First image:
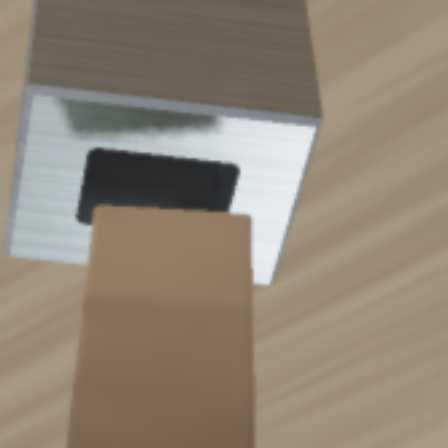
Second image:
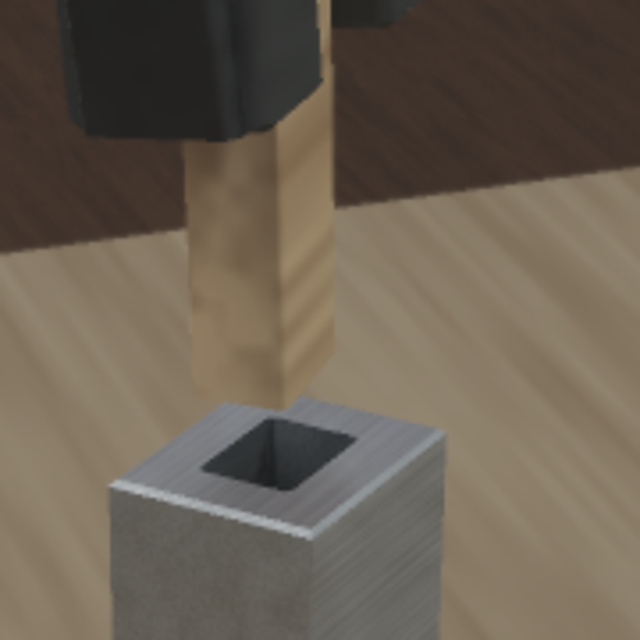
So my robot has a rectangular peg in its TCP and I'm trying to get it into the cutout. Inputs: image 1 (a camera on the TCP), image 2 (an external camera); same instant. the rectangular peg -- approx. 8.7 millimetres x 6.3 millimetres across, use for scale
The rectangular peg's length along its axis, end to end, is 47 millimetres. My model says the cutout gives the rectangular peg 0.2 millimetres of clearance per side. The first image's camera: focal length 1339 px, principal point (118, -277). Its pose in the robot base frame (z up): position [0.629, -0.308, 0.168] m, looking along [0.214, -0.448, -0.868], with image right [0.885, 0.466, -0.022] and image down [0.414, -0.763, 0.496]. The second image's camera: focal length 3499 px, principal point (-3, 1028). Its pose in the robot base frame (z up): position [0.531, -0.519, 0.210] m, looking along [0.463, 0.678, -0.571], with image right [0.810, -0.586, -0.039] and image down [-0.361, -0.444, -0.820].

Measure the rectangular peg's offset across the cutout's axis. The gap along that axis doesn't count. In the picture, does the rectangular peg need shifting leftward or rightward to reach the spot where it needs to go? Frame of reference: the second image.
It needs shifting rightward.
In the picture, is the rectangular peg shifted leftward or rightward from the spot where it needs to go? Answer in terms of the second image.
It's shifted leftward.
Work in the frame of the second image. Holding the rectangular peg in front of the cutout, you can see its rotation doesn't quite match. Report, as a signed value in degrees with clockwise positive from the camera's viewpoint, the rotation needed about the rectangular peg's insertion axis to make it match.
+8.3 degrees
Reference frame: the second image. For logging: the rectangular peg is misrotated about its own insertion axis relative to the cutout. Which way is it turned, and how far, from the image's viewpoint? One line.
counterclockwise 8.3 degrees
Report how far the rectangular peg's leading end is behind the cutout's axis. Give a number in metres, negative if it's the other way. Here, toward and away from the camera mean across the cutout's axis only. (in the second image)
+0.001
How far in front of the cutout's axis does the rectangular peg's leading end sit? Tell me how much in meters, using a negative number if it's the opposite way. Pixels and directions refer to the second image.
-0.001
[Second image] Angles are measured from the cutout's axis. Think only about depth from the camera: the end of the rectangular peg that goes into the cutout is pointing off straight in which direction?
Away from the camera
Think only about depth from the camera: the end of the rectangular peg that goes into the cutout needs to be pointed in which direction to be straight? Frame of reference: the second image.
Toward the camera
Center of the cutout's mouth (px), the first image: (157, 194)
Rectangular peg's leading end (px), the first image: (172, 248)
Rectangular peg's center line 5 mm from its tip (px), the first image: (168, 327)
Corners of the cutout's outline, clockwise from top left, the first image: (88, 146), (242, 164), (222, 240), (74, 223)
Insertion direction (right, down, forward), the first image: [0.02, -0.50, 0.87]
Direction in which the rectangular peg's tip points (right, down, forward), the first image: [0.08, -0.49, 0.87]
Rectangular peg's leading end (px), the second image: (264, 373)
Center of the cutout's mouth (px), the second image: (279, 453)
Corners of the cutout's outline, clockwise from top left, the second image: (196, 469), (270, 415), (361, 437), (288, 493)
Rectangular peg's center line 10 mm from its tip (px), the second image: (260, 223)
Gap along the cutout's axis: 0.005 m
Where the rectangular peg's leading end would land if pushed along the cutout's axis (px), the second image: (264, 445)
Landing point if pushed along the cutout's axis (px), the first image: (171, 178)
